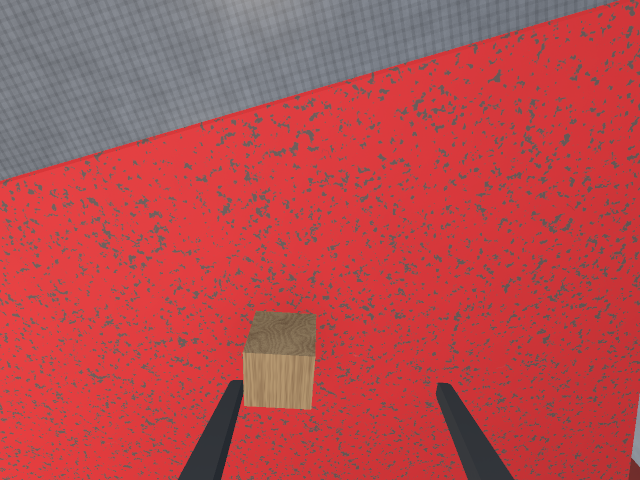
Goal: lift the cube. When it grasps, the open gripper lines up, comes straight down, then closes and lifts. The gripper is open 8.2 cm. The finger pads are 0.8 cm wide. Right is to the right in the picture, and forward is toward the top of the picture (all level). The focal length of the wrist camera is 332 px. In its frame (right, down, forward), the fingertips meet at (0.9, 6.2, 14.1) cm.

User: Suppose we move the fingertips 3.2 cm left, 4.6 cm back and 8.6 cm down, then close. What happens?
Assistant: It's held firmly, and lifts cleanly.
